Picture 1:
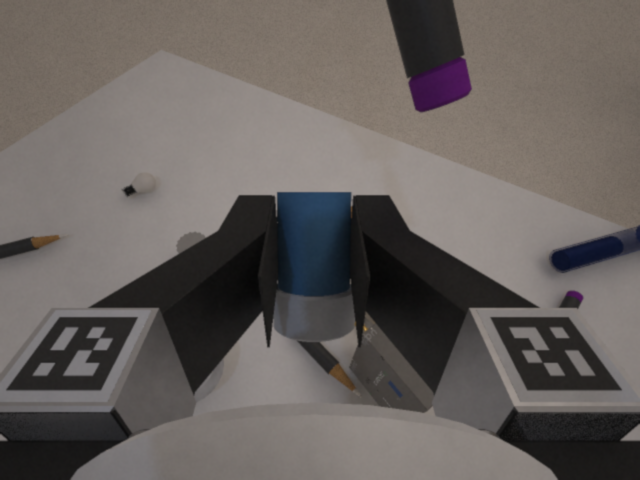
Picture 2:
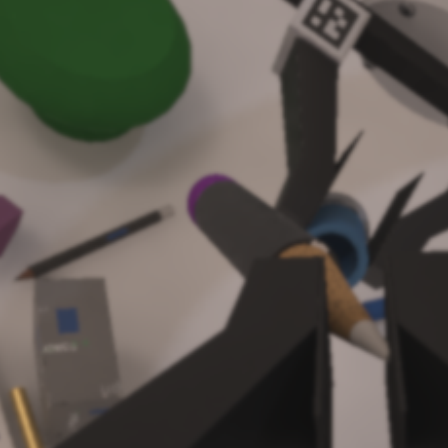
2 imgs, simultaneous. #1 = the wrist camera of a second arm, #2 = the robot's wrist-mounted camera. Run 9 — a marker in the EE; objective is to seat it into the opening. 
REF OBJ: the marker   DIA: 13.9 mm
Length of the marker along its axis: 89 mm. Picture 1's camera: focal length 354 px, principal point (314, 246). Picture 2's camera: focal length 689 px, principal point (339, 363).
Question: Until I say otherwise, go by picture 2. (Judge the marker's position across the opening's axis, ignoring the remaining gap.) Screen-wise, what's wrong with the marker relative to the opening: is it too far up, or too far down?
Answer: It's too far up on the screen.
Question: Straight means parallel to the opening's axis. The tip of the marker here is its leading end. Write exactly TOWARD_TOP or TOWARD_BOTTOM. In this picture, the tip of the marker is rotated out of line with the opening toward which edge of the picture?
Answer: TOWARD_TOP
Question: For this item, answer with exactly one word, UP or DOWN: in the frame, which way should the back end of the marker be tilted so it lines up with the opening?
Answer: UP
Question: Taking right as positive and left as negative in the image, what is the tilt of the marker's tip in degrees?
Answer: -24.0°
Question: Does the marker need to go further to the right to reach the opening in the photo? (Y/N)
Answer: Y
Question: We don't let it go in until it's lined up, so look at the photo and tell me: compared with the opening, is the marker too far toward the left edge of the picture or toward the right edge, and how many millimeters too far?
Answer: Toward the left edge, 27 mm
